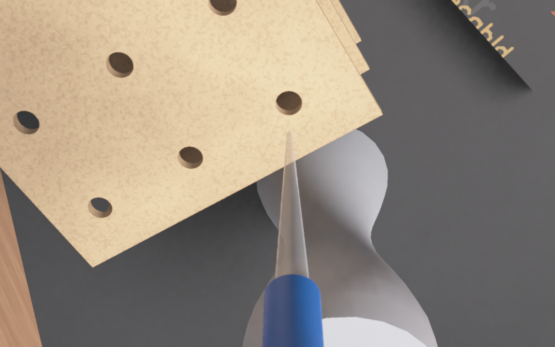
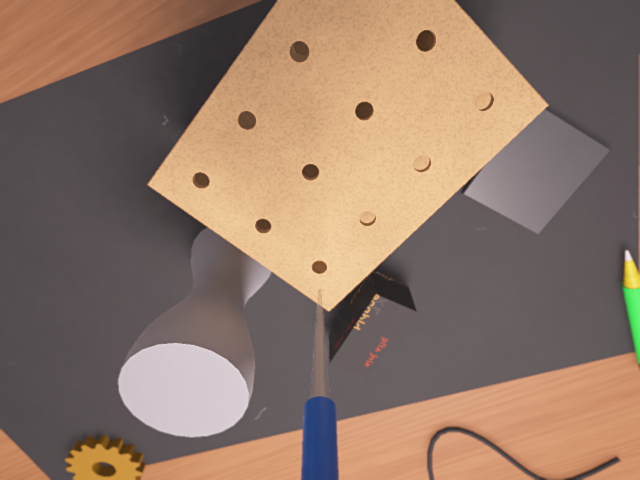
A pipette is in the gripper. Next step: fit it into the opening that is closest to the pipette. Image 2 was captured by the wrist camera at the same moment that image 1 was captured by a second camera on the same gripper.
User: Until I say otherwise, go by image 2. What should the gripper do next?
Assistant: It's lined up and straight, so push it straight in.
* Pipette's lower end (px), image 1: (289, 133)
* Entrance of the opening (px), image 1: (288, 103)
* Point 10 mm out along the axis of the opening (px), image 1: (289, 121)
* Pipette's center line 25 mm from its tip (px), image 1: (290, 191)
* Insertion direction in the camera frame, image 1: [0.01, -0.50, 0.87]
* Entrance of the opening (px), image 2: (319, 267)
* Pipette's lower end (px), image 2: (319, 289)
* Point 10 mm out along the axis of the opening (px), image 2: (319, 280)
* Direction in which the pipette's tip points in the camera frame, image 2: [0.00, -0.46, 0.89]
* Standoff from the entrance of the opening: 1.7 cm
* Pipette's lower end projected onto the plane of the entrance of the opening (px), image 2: (319, 267)
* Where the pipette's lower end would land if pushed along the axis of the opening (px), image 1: (288, 102)
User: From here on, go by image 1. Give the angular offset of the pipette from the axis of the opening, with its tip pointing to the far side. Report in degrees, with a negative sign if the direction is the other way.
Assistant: 0
